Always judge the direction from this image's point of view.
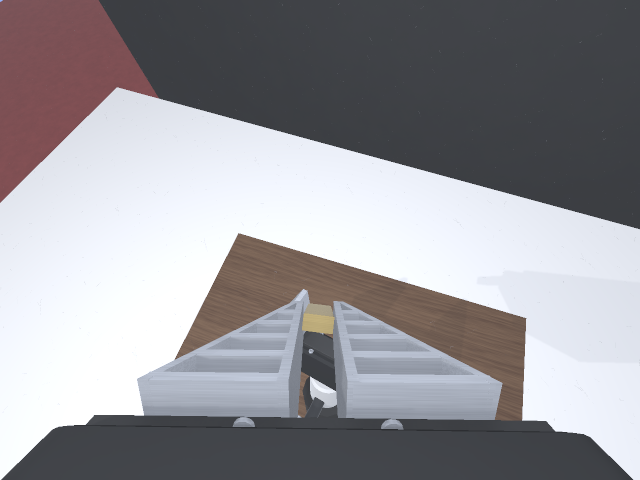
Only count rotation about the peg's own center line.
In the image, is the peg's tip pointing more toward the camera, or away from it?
away
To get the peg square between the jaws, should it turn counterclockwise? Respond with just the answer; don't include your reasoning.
yes
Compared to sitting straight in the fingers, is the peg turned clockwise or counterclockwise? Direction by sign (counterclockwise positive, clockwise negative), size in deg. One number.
-6.4
